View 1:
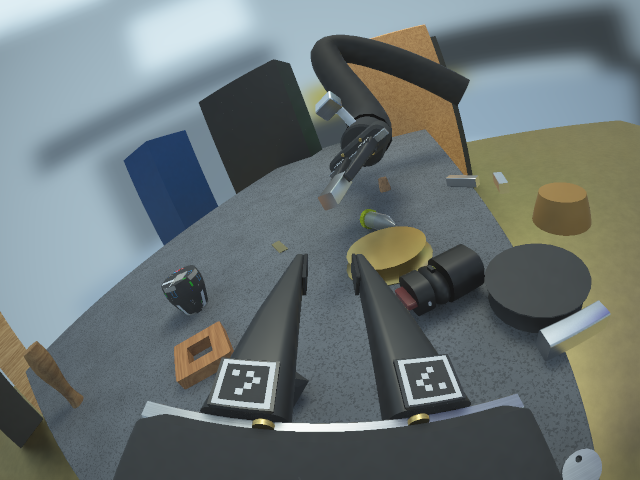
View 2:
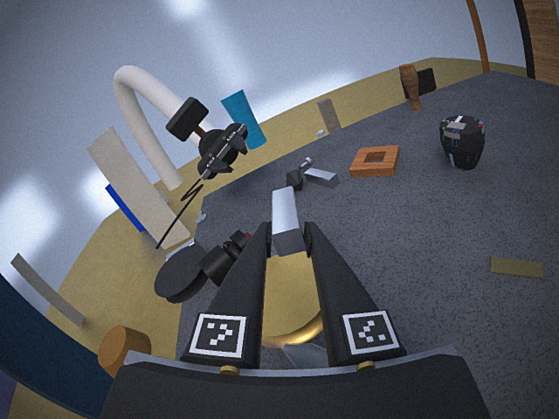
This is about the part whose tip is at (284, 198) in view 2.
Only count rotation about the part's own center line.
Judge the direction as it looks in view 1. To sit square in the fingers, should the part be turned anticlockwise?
Yes
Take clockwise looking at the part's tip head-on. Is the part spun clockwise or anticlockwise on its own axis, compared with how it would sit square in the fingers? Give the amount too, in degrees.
17 degrees clockwise
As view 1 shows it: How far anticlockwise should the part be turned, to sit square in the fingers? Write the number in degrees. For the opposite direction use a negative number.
17
